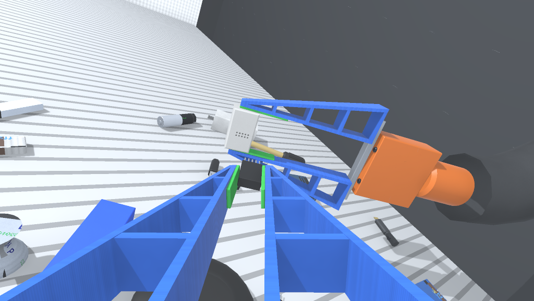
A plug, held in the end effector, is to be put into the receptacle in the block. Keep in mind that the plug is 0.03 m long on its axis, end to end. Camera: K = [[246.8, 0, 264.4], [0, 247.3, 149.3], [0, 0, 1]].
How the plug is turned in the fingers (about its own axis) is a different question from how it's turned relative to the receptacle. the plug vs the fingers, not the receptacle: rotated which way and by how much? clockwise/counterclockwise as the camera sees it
clockwise, 15°
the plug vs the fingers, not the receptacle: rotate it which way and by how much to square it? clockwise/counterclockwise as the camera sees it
counterclockwise, 15°
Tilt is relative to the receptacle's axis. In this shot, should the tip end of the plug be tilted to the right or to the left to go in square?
It should be tilted to the left.
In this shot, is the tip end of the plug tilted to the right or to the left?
It's tilted to the right.
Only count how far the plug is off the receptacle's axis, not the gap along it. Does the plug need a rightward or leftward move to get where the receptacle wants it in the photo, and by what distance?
Leftward, 5.2 mm
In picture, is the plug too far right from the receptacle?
Yes
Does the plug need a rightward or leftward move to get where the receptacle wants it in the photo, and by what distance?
Leftward, 5.2 mm
